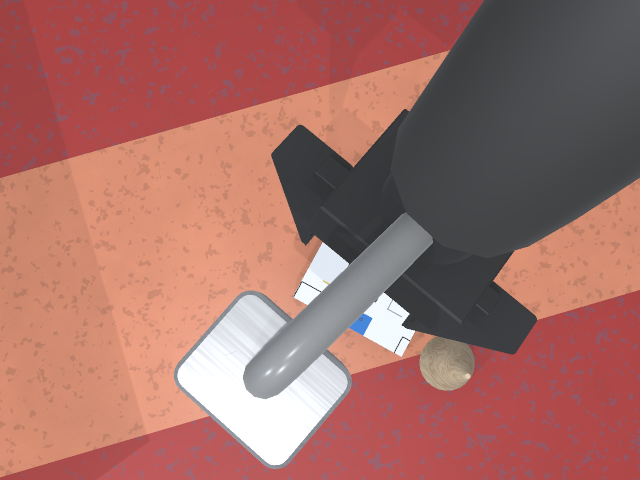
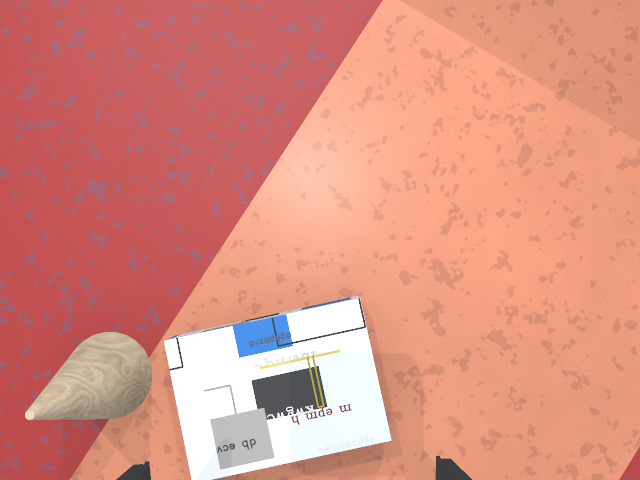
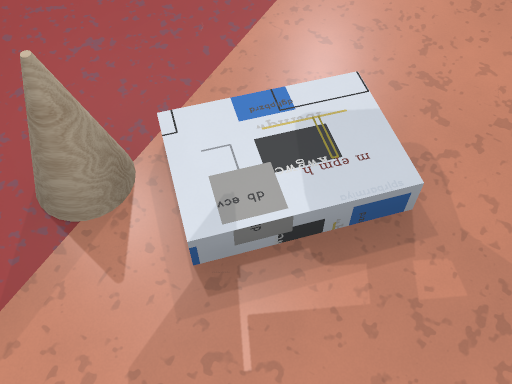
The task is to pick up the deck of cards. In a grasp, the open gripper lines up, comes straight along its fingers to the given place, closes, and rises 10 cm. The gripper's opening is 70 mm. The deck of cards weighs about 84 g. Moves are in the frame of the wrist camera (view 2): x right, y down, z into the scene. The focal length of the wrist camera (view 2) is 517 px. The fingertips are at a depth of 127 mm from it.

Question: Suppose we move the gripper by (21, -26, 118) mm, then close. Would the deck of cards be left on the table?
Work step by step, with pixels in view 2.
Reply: Open fingertips: (277, 309) and (424, 306)
Their height above the table: 4 mm
Way in: a finger hits the deck of cards at (274, 332).
Answer: Yes

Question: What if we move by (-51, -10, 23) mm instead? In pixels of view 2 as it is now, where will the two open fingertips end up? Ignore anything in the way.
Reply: (3, 411) and (242, 406)

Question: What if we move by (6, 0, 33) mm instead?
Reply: (204, 431) and (429, 426)
